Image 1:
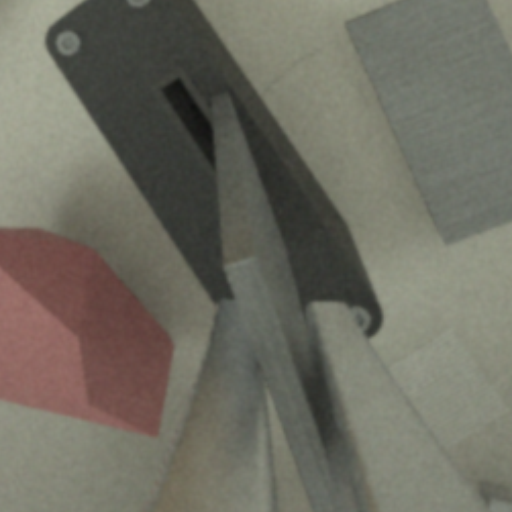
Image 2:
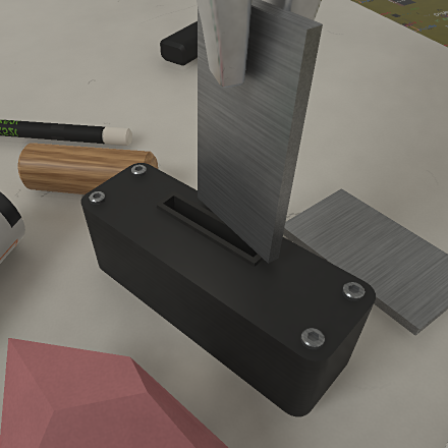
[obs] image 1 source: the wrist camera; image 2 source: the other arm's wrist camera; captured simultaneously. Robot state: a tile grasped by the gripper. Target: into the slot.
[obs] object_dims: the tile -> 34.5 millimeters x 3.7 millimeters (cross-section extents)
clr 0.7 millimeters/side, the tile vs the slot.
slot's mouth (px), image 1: (216, 153)
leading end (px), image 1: (248, 171)
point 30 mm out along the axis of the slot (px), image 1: (216, 231)
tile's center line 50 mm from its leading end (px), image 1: (281, 344)
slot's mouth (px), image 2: (210, 224)
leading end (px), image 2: (235, 226)
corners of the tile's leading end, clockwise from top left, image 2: (197, 198), (207, 194), (278, 258), (268, 263)
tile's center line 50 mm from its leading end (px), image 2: (249, 54)
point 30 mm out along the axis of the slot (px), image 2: (209, 137)
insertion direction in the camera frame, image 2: [0.07, 0.68, 0.73]
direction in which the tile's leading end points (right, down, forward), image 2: [0.04, 0.69, 0.72]
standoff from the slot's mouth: 1 mm
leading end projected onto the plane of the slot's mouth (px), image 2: (234, 227)
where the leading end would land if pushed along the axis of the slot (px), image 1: (247, 170)
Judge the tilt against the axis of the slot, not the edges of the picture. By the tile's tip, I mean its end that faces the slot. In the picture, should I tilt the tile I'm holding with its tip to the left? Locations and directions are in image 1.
No
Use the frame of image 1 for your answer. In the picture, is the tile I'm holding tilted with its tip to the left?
Yes
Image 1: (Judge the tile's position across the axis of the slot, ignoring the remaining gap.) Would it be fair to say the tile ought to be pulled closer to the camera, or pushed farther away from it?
pulled
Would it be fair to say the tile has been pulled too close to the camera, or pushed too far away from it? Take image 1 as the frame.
pushed
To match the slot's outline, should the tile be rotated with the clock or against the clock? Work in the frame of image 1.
against
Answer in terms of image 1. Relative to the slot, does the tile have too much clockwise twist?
Yes.
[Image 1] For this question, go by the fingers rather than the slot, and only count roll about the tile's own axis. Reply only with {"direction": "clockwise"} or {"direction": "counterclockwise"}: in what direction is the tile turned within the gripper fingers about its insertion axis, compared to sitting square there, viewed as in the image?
{"direction": "counterclockwise"}
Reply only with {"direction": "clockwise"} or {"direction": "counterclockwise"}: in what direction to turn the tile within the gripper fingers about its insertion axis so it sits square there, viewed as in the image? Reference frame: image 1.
{"direction": "clockwise"}
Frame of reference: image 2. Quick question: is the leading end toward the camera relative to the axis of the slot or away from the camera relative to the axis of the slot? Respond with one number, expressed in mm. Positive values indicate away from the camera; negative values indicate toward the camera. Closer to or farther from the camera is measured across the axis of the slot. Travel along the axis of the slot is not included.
-1
